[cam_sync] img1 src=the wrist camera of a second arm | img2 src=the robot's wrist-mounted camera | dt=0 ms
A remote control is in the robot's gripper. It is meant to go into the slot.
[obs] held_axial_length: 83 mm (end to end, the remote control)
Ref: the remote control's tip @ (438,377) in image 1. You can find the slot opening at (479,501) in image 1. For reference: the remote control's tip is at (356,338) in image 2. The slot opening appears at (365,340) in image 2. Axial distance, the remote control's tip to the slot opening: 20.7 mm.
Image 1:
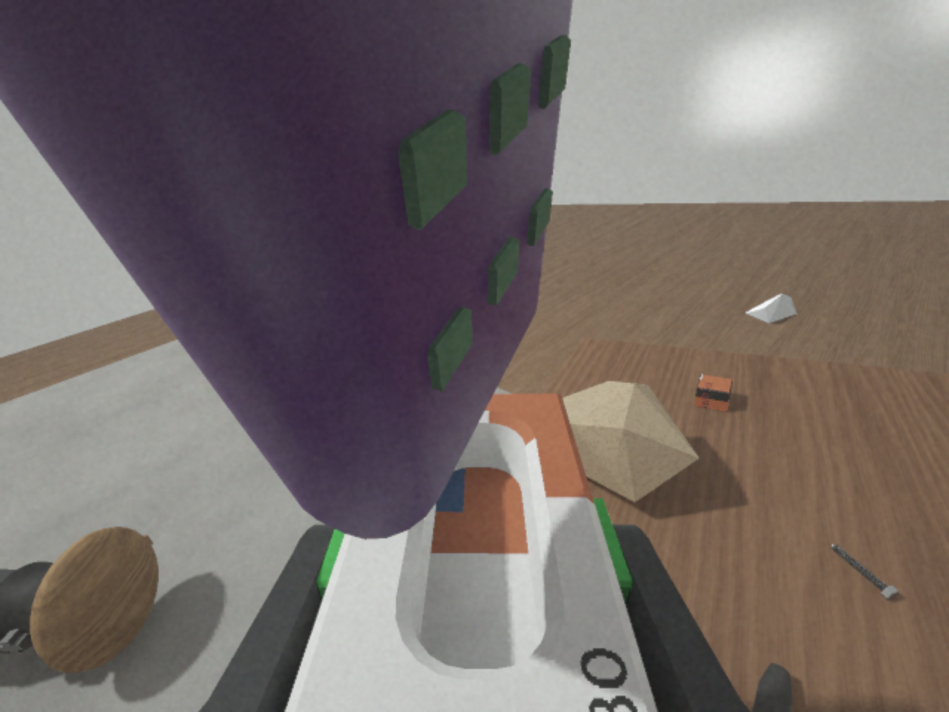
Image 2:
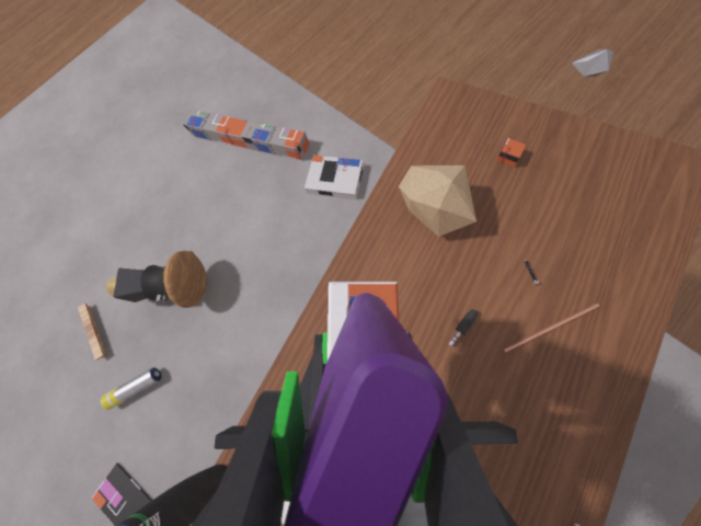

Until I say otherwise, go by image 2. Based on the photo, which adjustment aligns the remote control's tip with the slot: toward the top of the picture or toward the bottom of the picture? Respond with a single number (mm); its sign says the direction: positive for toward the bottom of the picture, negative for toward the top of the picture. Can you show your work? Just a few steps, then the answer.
Tip at (356,338), slot at (365,340)
Gap along the axis ≈ 20.7 mm
Pushed straight in, it lands at (355,341)
Its miss has a component of 0.5 px toward the bottom of the picture
Scale that way ≈ 2.17 px/mm
Offset = 0.5 / 2.17 = 0.2 mm
=> -0.2
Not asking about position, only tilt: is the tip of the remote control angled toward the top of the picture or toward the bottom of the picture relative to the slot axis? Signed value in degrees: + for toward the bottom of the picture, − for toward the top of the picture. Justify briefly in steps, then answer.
Tip at (356,338)
50 mm back along its center line: (357,390)
If it were straight, that would be at (360,328)
The difference has a component of 62.8 px toward the bottom of the picture
At about 4.16 px/mm, that's 62.8 / 4.16 = 15.1 mm
Its rear end leans asin(15.1 / 50) = 18° that way, so its tip points toward the top of the picture
=> -18
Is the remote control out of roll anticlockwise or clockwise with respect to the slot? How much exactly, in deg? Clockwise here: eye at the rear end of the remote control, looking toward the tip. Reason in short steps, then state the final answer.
Across its tip, its midline runs from (342,333) to (369,344)
Matched to the slot, that would run from (341,338) to (370,338)
So it's rolled about 23° clockwise
=> clockwise, 23°
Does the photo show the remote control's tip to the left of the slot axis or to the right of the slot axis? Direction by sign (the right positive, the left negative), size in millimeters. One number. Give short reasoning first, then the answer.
Tip at (356,338), slot at (365,340)
Gap along the axis ≈ 20.7 mm
Pushed straight in, it lands at (355,341)
Its miss has a component of 10.7 px to the left
Scale that way ≈ 2.1 px/mm
Offset = 10.7 / 2.1 = 5.1 mm
=> -5.1
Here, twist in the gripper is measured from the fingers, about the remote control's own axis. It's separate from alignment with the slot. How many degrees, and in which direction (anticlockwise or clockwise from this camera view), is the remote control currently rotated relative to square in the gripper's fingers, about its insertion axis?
23°, clockwise
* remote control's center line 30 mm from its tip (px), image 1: (400,80)
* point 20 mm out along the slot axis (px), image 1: (480,382)
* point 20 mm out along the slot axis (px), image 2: (368,338)
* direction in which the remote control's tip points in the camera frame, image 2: [0.01, -0.01, 1.00]
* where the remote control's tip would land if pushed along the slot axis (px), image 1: (444,502)
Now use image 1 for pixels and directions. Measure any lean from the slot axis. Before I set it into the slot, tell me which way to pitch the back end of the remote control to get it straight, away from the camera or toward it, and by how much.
Away from the camera by 17°
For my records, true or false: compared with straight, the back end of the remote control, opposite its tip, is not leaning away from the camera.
True
